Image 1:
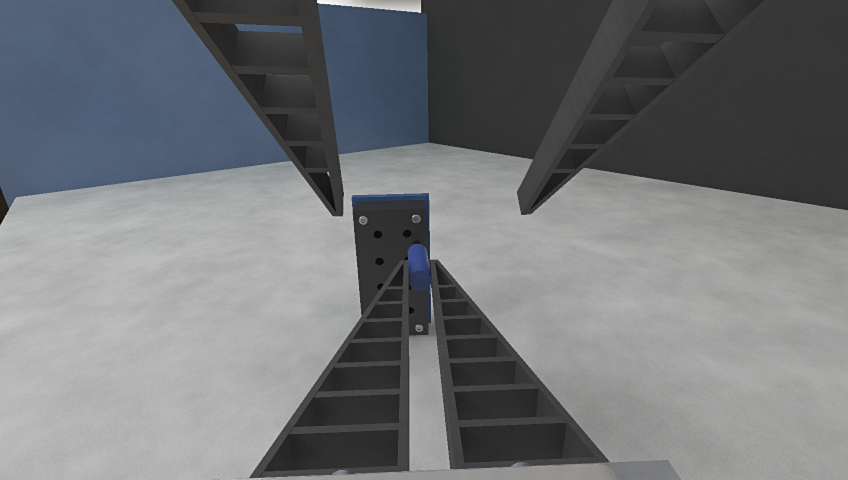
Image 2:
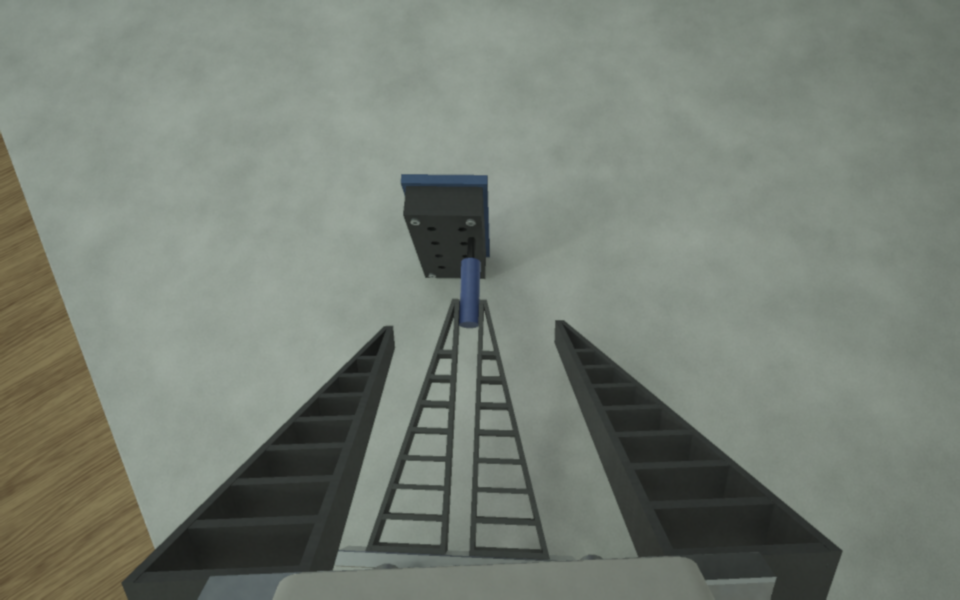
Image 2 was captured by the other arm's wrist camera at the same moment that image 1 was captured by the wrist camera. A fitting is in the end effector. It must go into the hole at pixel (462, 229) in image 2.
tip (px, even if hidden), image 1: (416, 243)
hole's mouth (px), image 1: (407, 233)
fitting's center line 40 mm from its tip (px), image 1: (419, 272)
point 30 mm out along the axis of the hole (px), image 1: (407, 255)
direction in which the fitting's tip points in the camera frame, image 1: [-0.05, -0.32, 0.95]
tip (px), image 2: (471, 238)
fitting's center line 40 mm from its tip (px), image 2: (469, 308)
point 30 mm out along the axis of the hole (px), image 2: (459, 282)
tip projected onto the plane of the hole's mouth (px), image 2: (471, 234)
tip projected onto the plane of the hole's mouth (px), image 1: (416, 241)
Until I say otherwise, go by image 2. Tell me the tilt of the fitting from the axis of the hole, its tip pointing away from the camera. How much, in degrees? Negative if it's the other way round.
2
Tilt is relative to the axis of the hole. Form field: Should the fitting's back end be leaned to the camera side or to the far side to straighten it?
The back end should be leaned 2° to the far side.
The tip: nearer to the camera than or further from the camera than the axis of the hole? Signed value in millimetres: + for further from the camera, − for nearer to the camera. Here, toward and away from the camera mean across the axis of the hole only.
4.5
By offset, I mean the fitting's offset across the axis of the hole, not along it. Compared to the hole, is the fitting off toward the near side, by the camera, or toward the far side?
Toward the far side, 4.5 mm.
